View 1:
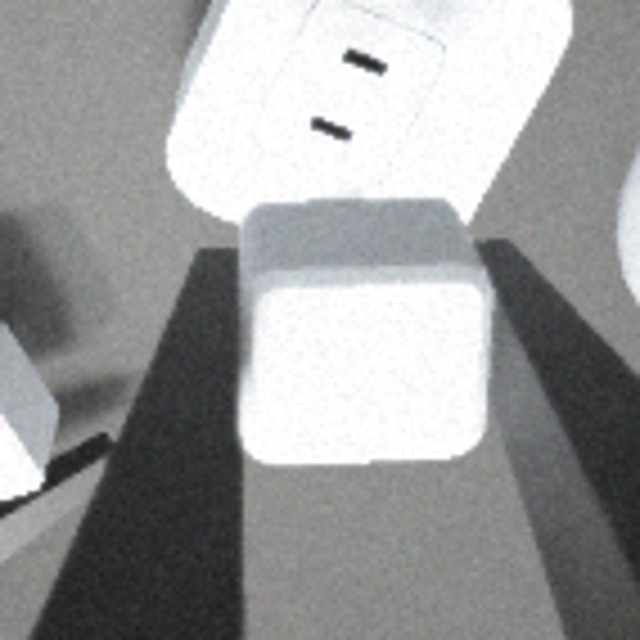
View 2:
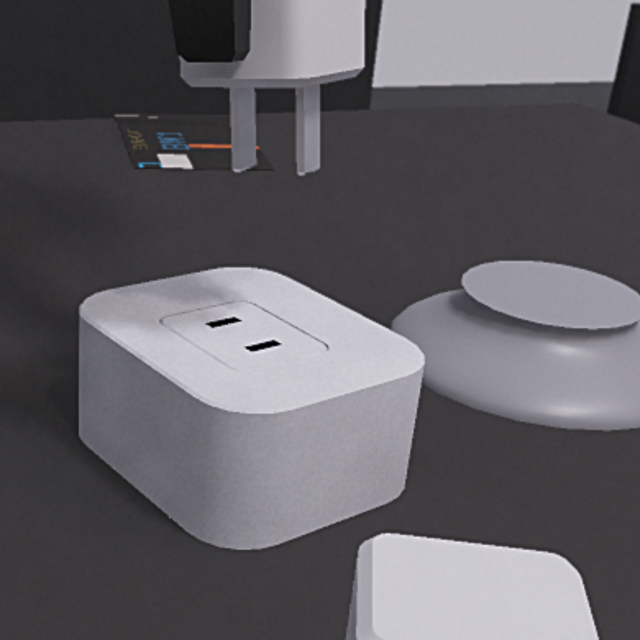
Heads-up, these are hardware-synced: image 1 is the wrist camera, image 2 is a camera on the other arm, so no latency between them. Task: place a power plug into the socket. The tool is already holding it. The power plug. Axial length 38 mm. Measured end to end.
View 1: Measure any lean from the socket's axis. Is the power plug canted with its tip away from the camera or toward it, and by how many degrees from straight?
Tip away from the camera, 8.1°
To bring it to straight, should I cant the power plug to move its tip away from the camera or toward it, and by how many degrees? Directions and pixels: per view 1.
Tip toward the camera, 8.1°
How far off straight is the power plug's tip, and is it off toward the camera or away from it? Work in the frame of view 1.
8.1°, away from the camera
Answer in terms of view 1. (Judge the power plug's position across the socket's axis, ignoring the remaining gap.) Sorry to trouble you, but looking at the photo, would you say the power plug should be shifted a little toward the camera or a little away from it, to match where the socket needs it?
toward
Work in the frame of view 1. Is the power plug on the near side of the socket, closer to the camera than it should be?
No
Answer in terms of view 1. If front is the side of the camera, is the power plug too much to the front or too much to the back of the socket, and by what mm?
Too much to the back, 4.9 mm.
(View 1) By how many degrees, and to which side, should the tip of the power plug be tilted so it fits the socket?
3.6° to the right
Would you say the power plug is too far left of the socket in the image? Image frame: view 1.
Yes
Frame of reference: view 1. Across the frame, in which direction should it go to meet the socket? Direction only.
right
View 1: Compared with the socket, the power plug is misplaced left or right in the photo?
Left
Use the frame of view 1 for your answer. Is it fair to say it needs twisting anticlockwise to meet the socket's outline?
No
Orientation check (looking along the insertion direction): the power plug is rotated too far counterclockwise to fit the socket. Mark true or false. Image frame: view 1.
True
